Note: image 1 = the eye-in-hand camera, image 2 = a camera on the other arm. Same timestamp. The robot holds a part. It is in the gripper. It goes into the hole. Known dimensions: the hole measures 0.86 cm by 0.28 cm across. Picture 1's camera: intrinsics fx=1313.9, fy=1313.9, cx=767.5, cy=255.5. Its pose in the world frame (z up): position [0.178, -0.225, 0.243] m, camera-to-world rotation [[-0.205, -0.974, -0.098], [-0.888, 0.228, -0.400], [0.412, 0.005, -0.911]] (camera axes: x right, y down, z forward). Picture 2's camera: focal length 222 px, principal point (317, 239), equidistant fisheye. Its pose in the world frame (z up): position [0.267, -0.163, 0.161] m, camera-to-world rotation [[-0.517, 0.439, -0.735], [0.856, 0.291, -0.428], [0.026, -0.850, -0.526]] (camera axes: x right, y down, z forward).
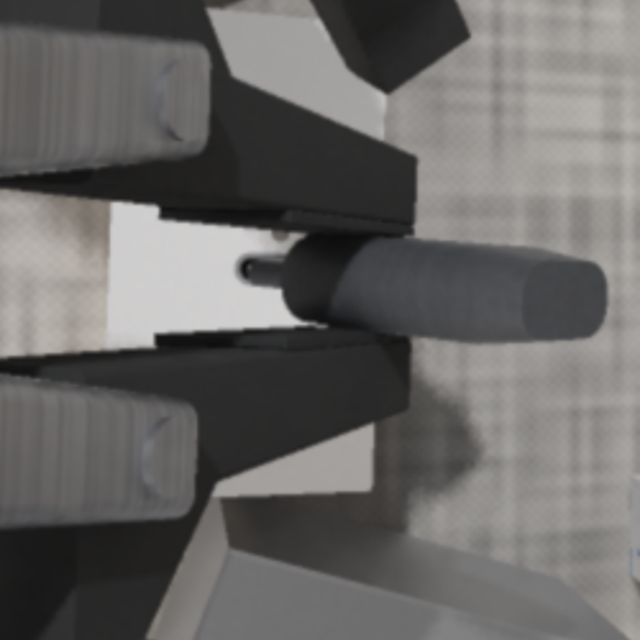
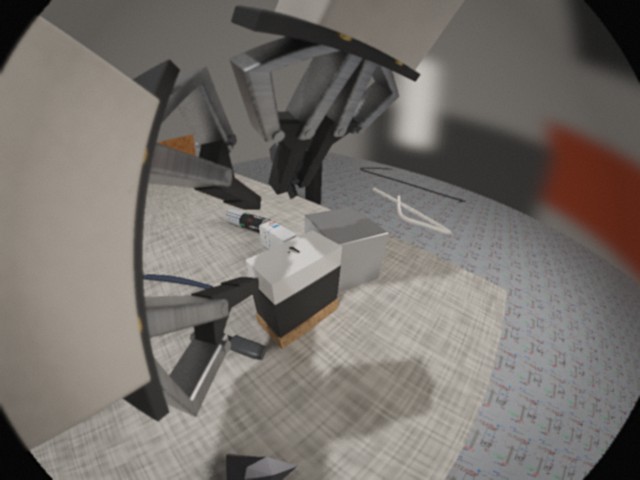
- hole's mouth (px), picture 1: (279, 269)
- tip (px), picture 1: (284, 272)
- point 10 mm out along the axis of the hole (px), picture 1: (285, 271)
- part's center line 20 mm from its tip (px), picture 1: (446, 288)
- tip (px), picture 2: (294, 197)
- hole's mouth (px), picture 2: (294, 249)
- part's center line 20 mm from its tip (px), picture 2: (282, 165)
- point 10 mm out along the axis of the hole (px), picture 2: (293, 236)
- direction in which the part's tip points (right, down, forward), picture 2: [0.35, 0.94, 0.06]
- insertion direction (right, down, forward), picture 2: [-0.03, 0.85, 0.53]
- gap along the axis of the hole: 36.5 mm
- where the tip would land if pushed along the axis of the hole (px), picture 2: (296, 251)
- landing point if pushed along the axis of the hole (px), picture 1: (260, 267)
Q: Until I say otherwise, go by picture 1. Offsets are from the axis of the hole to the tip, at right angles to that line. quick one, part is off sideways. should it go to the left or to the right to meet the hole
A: to the right
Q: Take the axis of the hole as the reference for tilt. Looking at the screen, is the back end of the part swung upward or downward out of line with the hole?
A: downward
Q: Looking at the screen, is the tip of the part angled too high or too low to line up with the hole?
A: Too high
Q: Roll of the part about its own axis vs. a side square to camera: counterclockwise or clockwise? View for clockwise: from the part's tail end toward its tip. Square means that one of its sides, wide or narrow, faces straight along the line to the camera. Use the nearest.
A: counterclockwise
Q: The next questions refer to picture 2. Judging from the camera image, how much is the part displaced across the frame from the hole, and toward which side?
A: 1.1 mm toward the right
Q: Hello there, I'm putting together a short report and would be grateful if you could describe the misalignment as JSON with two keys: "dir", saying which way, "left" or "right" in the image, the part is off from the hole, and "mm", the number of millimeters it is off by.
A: {"dir": "right", "mm": 1.1}
